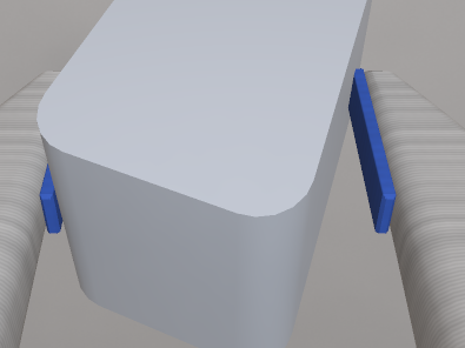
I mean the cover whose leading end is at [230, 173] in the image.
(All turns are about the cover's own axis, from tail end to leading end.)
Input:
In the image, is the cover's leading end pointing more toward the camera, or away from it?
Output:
Away

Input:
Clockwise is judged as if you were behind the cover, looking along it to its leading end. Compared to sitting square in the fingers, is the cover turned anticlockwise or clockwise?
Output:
Clockwise
